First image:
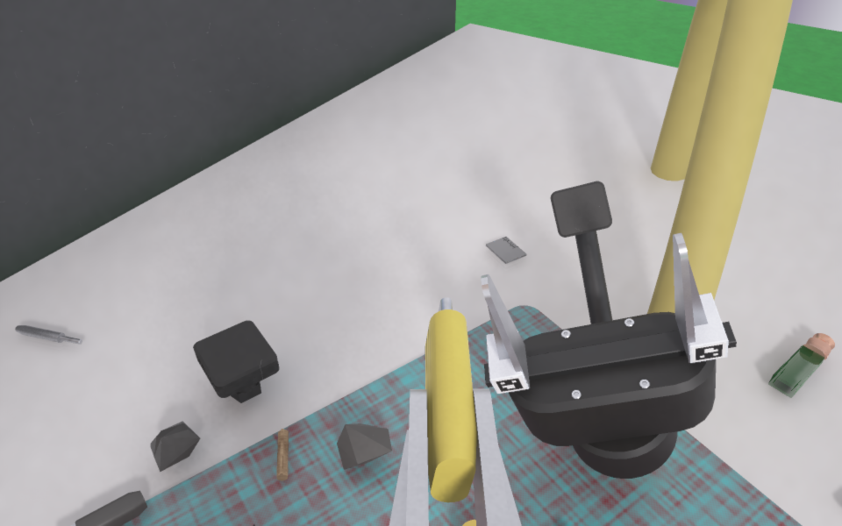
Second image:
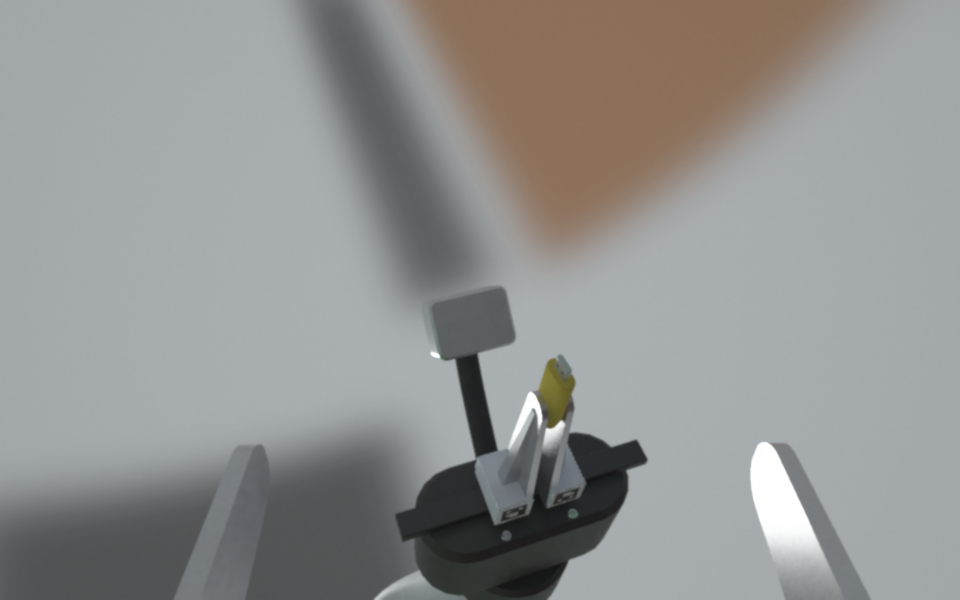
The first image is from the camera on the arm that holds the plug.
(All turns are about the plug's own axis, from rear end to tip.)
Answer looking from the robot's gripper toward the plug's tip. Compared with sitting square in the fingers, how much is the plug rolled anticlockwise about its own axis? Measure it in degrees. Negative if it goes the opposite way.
-7
